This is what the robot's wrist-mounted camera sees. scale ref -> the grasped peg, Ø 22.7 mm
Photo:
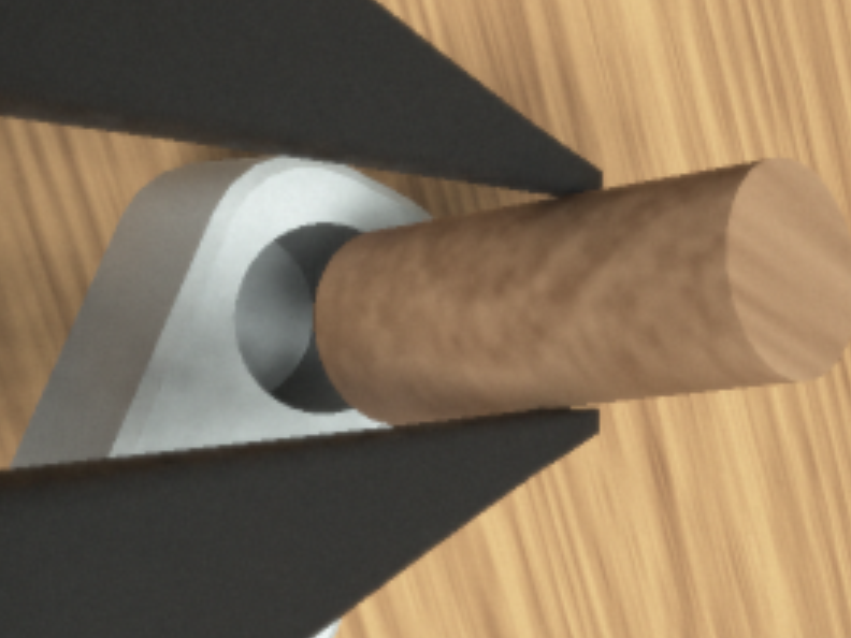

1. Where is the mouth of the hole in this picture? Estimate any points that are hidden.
[327, 318]
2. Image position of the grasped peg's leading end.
[394, 327]
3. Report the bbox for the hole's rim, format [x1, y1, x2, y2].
[234, 222, 413, 414]
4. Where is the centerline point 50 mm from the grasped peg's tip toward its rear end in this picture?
[747, 275]
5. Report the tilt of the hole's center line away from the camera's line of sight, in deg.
29.0 deg
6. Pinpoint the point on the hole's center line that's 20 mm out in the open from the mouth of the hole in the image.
[420, 321]
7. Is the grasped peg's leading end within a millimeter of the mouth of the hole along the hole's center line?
No
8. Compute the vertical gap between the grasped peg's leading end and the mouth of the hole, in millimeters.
13 mm
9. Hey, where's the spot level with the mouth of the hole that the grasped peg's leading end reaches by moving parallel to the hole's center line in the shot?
[334, 325]
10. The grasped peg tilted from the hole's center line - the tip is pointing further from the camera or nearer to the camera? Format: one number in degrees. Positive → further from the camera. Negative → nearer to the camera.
-12.1
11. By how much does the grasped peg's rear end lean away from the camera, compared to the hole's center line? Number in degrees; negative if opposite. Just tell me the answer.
12.1
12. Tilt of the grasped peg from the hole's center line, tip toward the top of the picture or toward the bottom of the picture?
Down
